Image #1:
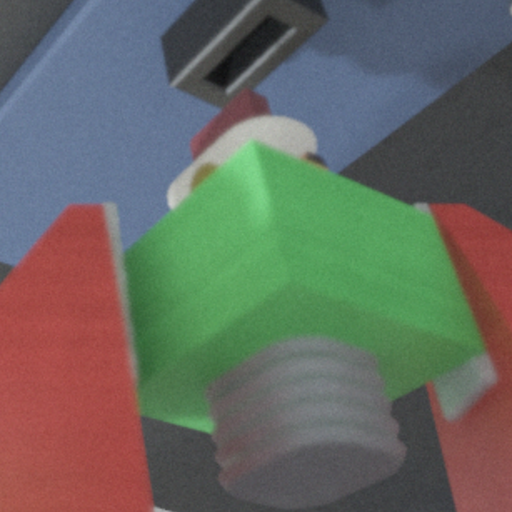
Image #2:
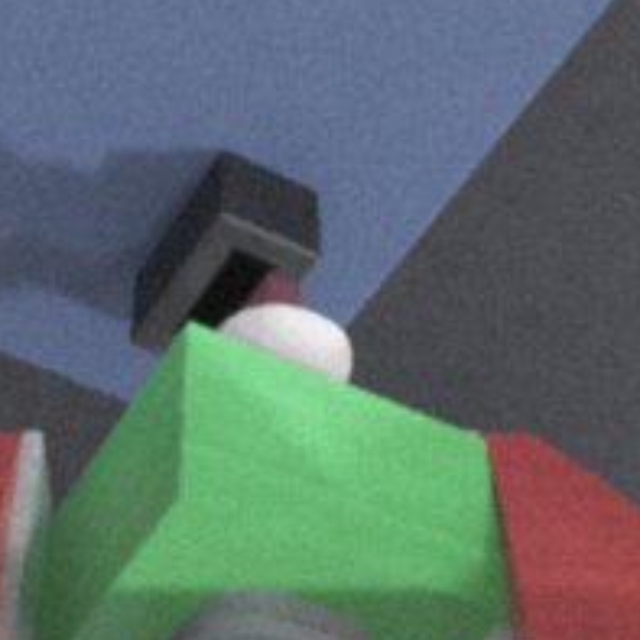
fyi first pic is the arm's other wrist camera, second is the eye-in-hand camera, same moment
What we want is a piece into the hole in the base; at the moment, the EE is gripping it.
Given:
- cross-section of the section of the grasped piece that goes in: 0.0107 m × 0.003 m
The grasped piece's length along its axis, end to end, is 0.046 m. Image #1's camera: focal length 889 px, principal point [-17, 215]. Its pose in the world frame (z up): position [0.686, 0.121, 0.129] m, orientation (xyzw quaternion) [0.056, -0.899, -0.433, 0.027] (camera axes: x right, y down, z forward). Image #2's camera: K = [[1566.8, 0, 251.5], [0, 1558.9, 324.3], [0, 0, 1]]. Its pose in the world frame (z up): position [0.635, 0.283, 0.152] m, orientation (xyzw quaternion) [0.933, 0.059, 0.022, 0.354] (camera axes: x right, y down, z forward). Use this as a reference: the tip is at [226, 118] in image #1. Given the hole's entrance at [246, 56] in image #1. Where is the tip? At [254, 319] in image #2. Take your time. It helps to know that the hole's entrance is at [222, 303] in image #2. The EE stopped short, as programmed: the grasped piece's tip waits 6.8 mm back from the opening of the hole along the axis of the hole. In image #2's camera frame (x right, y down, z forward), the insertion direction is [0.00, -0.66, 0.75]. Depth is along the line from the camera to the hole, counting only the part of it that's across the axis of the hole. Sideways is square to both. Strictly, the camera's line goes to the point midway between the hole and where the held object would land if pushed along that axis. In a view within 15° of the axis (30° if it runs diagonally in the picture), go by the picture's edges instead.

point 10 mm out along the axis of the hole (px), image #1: [262, 113]
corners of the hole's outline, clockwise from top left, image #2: [235, 251], [274, 268], [211, 352], [173, 336]
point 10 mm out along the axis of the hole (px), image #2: [221, 378]
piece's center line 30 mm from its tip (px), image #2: [254, 595]
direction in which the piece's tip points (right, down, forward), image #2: [0.00, -0.66, 0.75]
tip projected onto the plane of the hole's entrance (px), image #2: [254, 269]
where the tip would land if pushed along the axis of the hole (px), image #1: [217, 80]

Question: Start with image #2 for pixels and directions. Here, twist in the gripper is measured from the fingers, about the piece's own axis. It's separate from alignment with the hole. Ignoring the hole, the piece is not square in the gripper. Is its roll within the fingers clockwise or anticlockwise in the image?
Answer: Clockwise

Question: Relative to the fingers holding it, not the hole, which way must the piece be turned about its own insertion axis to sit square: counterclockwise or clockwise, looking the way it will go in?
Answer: Counterclockwise

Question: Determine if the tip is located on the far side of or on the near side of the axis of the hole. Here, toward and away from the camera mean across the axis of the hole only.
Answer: near side

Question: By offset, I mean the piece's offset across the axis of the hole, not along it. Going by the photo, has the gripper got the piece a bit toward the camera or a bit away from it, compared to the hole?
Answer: A bit toward the camera, 4 mm.

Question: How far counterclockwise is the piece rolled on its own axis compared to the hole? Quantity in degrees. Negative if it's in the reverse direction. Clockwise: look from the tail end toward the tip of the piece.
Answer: 1

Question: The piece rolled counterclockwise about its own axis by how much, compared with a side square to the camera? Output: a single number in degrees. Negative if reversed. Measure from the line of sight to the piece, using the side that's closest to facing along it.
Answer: -29

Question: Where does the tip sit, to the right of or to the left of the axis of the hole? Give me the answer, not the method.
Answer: right

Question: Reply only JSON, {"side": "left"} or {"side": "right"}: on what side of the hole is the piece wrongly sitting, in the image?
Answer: {"side": "right"}

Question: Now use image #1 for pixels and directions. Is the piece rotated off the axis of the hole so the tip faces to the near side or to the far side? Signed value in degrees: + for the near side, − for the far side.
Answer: 0
